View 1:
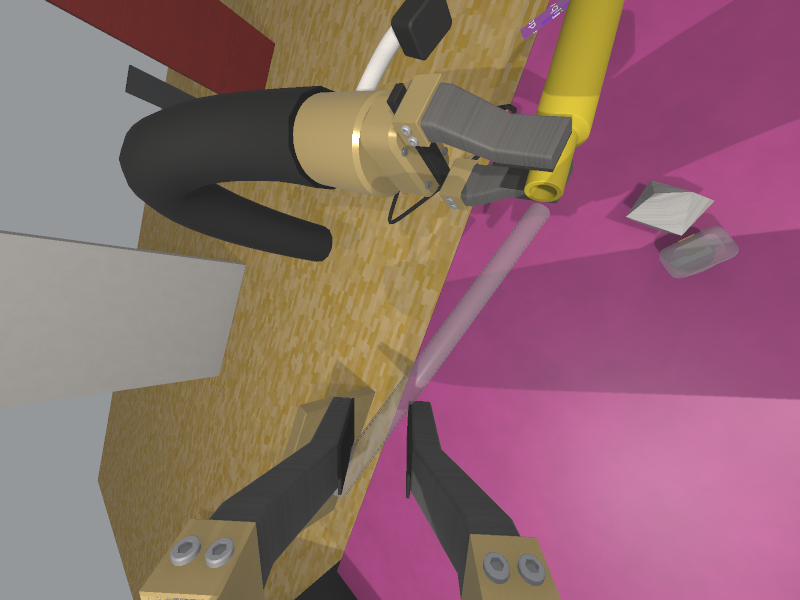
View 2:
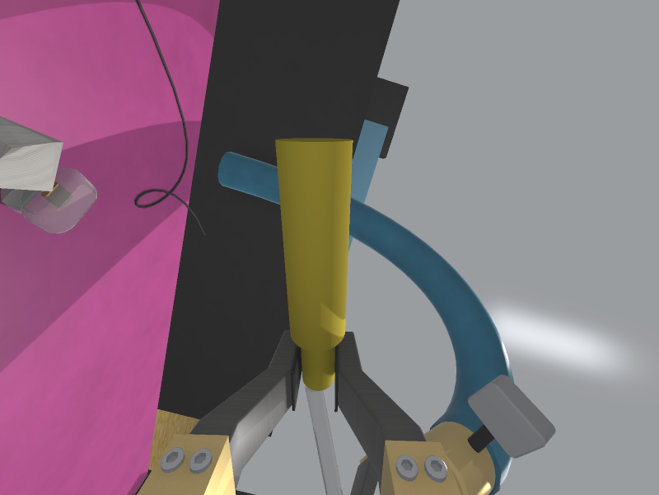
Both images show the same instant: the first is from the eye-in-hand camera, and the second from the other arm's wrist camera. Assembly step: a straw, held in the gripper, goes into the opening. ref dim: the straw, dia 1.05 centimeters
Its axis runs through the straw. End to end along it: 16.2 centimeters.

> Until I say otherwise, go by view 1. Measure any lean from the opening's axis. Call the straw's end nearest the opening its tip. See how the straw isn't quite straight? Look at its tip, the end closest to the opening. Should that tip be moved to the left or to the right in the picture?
Left
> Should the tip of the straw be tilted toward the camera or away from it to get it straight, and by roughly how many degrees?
Toward the camera, 6.3°
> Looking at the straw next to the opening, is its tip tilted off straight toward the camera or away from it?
Its tip is tilted off away from the camera.
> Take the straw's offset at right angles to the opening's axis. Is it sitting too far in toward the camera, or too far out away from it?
Too far out away from it
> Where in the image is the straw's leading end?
(540, 210)
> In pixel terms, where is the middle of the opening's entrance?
(542, 192)
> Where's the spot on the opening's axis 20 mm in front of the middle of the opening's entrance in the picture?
(532, 228)
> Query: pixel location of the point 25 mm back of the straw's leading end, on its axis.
(512, 248)
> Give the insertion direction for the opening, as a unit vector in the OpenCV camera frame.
[0.31, -0.94, 0.14]
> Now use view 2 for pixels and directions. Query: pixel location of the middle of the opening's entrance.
(318, 376)
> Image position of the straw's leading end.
(314, 385)
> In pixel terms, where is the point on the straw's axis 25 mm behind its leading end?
(321, 423)
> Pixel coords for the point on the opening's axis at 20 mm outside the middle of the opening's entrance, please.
(319, 399)
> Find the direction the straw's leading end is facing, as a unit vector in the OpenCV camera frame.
[-0.16, -0.98, -0.15]
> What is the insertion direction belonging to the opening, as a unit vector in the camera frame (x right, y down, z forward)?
[0.01, -0.90, -0.43]
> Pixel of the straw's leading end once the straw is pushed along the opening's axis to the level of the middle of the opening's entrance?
(313, 375)
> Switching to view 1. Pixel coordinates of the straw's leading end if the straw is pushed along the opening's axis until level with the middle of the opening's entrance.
(544, 195)
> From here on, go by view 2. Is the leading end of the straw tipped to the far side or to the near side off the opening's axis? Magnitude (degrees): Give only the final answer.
17.2 deg to the far side
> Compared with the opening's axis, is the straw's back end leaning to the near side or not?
Yes
